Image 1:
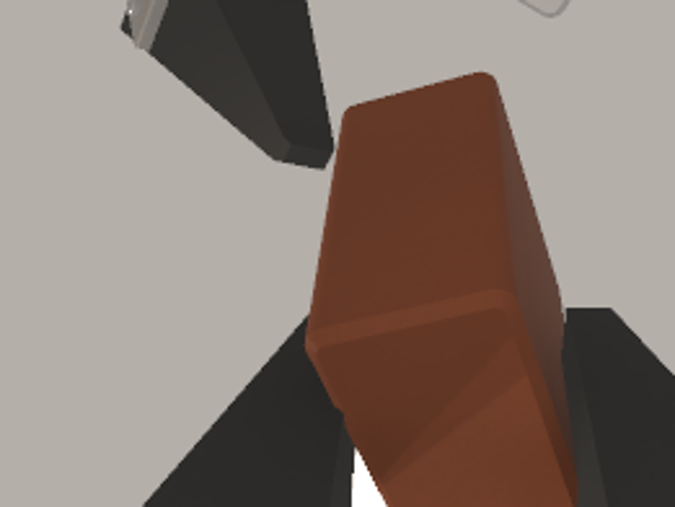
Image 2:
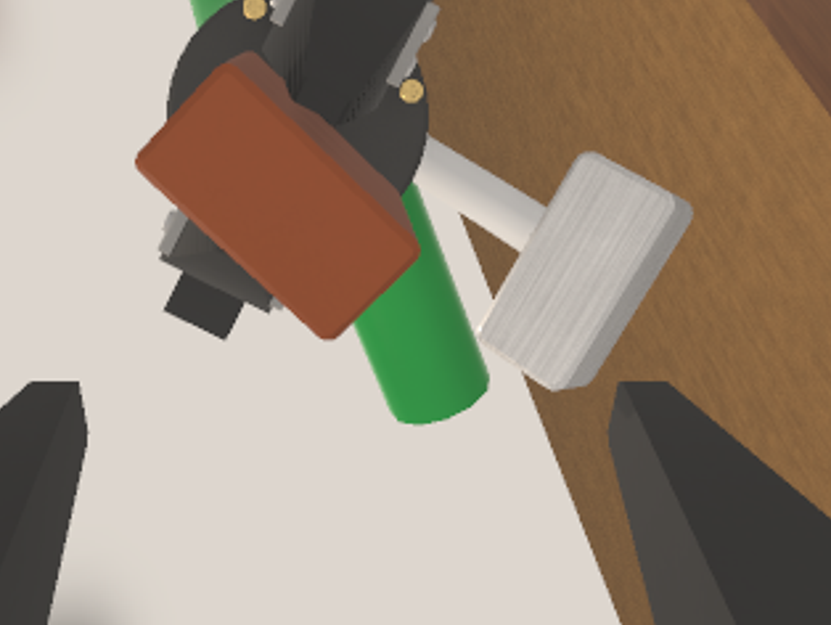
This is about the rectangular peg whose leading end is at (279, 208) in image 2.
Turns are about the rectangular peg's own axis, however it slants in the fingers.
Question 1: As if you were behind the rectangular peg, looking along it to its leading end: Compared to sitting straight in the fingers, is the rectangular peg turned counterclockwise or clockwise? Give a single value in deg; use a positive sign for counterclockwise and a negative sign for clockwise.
+17
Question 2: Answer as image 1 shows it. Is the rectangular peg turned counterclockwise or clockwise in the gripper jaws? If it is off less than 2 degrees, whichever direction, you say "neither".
counterclockwise
